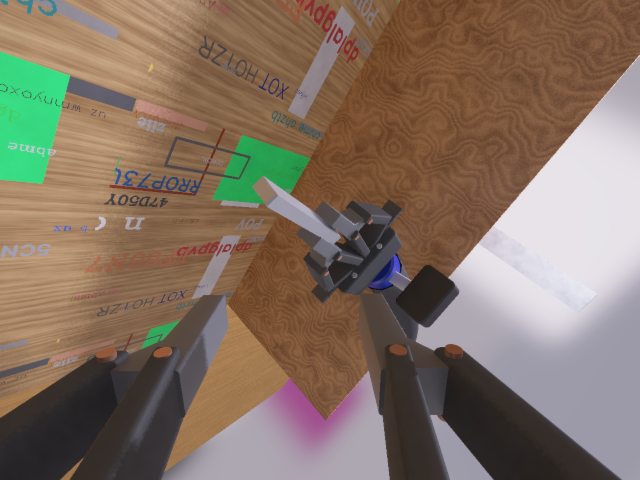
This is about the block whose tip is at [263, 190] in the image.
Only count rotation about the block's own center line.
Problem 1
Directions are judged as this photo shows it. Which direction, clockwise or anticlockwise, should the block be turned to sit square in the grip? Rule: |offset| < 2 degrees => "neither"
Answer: Anticlockwise

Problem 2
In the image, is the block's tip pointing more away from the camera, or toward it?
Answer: Toward

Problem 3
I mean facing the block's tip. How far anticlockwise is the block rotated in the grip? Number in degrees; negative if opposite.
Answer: -9

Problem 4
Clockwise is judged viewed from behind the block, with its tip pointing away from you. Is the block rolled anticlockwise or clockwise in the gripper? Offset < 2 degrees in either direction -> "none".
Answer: Anticlockwise
